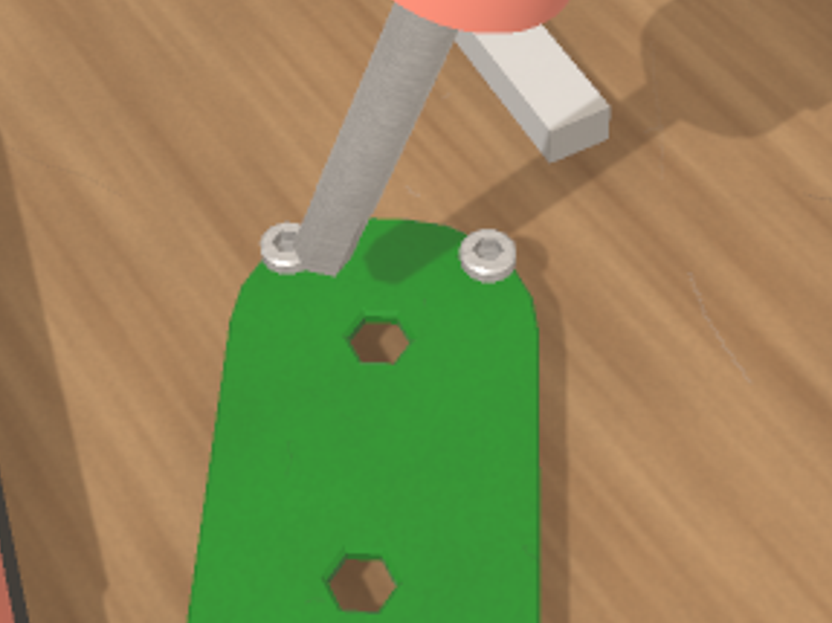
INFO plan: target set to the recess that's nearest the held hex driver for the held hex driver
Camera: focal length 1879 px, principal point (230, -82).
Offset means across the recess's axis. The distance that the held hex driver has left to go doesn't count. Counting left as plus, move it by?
-5.3 mm
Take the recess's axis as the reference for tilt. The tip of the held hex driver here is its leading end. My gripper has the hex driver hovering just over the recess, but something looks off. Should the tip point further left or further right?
Further right.
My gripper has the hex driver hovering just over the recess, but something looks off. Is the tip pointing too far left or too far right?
Too far left.
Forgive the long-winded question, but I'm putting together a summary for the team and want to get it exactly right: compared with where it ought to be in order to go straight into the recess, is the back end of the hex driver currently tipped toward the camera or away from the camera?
Toward
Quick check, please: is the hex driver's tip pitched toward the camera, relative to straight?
No
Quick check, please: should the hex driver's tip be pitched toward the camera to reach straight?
Yes
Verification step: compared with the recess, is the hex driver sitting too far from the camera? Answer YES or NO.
YES
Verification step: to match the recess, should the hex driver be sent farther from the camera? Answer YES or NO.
NO
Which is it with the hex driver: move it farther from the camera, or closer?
Move it closer to the camera, 1.0 mm.
